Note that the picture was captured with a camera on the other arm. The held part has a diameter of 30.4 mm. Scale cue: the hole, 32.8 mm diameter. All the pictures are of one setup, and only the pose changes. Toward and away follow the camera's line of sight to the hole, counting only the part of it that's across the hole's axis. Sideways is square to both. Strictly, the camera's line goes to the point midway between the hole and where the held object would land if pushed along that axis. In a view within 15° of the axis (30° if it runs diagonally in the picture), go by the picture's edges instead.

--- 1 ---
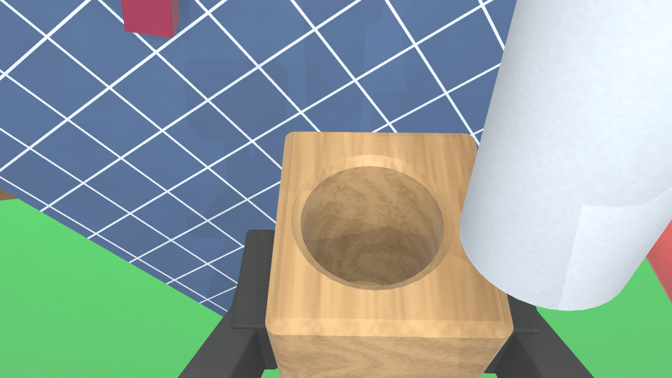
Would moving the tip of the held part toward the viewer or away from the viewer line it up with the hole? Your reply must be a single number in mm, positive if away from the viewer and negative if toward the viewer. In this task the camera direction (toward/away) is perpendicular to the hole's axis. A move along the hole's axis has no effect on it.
3
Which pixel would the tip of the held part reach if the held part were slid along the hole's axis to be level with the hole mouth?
[520, 274]

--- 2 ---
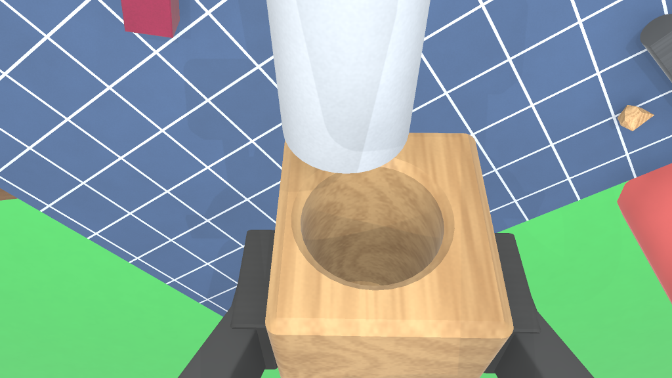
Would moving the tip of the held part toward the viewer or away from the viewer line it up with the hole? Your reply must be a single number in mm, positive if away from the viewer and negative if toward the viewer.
-21
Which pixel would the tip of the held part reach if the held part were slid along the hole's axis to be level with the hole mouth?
[345, 144]
